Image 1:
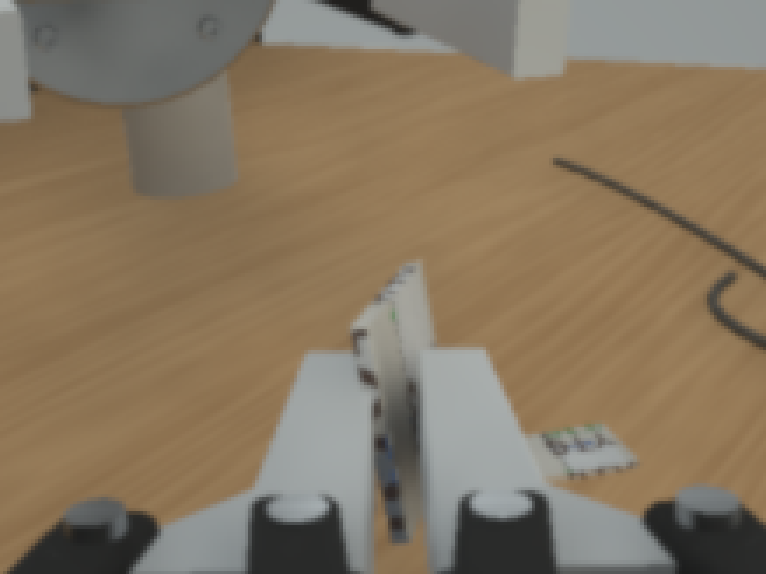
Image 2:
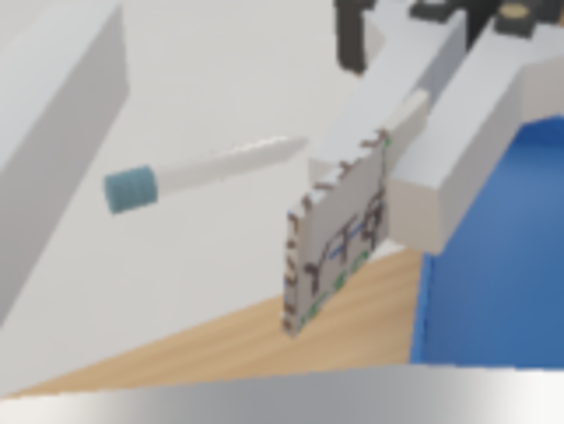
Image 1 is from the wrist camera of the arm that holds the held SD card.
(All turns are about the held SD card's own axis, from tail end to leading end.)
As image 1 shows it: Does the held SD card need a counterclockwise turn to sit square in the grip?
No

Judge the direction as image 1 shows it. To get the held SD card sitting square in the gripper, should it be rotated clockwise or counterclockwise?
Clockwise

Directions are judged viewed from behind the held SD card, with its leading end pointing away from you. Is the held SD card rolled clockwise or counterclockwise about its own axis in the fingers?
Counterclockwise

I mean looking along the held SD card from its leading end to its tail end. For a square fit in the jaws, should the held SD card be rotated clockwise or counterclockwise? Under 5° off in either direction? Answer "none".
Counterclockwise
